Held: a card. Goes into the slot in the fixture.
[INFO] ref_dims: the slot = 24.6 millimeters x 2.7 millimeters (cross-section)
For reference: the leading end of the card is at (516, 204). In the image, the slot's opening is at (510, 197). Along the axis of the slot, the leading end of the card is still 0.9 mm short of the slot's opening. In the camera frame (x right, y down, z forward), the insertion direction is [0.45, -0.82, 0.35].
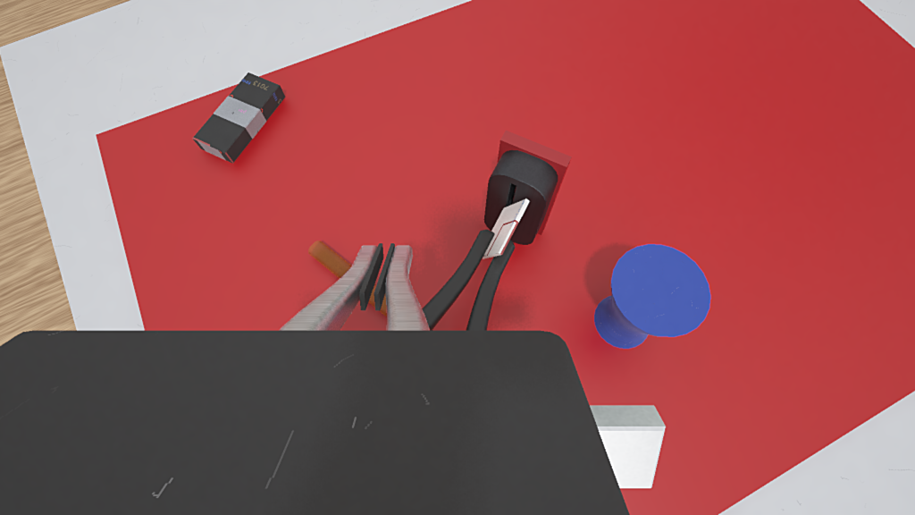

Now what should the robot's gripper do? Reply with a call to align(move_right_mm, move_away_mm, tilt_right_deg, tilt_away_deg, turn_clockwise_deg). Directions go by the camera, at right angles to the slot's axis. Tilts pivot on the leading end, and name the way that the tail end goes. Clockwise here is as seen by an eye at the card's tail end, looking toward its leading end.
align(-4.2, -2.4, 0, -4, -27)
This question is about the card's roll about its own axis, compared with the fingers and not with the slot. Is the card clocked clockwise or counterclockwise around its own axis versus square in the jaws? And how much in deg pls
27° clockwise
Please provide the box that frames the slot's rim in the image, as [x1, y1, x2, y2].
[506, 183, 515, 209]
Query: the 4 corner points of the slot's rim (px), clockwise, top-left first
(510, 183), (515, 185), (510, 209), (506, 207)
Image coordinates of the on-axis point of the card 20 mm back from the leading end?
(499, 236)
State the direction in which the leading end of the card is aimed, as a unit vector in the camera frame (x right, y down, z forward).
[0.46, -0.85, 0.28]
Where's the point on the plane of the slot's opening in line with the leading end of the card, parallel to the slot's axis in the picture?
(516, 203)
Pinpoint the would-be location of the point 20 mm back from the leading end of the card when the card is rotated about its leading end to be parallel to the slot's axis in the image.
(500, 235)
